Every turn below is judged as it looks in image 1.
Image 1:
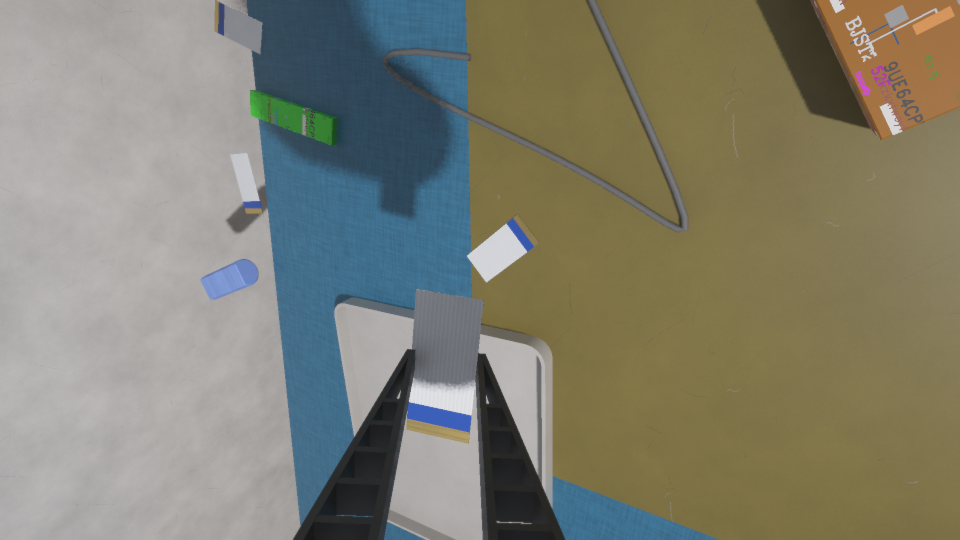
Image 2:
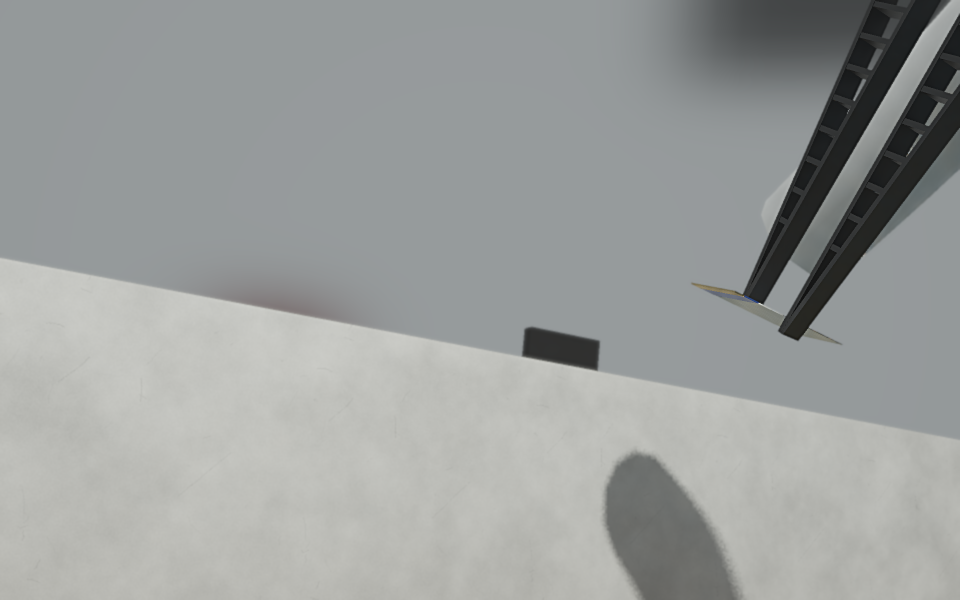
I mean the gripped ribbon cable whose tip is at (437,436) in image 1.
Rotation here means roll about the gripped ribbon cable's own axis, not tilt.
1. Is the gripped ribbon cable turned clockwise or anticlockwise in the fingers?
clockwise
